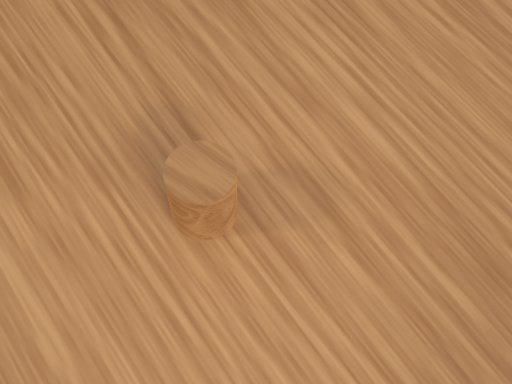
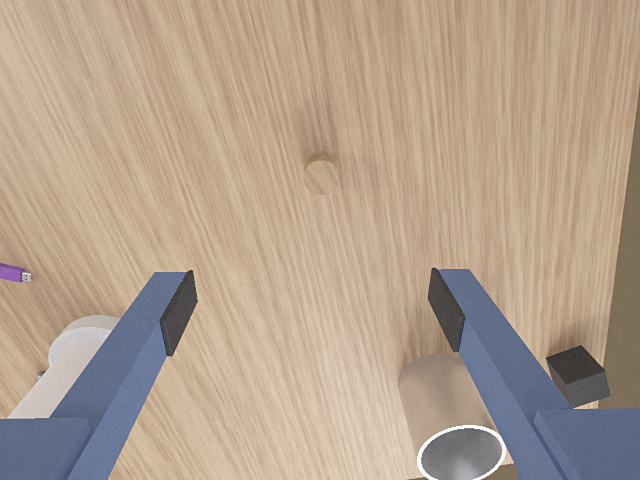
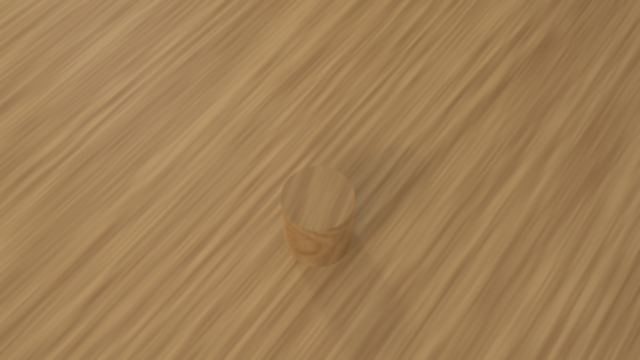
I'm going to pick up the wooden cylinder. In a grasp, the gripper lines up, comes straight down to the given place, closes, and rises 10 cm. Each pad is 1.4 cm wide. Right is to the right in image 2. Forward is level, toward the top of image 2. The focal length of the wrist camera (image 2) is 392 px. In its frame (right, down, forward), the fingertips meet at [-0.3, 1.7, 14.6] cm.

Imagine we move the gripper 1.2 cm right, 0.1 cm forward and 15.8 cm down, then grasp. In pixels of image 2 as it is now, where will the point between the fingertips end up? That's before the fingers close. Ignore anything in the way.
[328, 171]

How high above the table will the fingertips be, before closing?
0.8 cm

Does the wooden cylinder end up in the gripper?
Yes.
